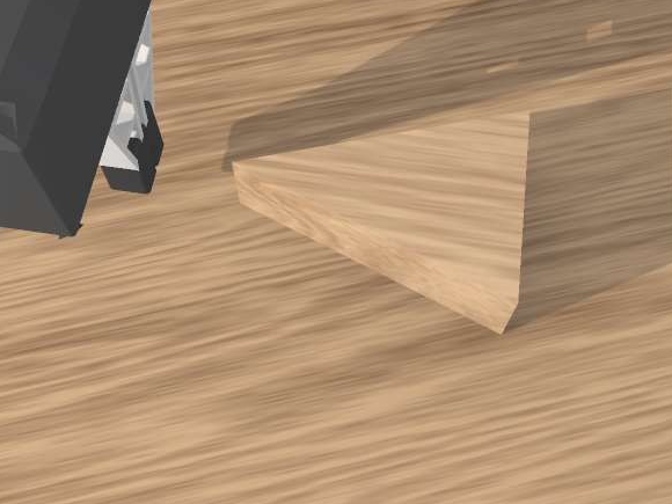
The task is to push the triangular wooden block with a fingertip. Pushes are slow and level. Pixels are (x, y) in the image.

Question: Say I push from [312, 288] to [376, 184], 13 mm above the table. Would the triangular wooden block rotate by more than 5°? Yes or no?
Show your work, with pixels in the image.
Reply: In the image, it goes mostly up.
The center of mass is at [420, 208].
The push's line passes left of the center of mass.
Pushing up, left of the center of mass, turns it clockwise.
Answer: Yes
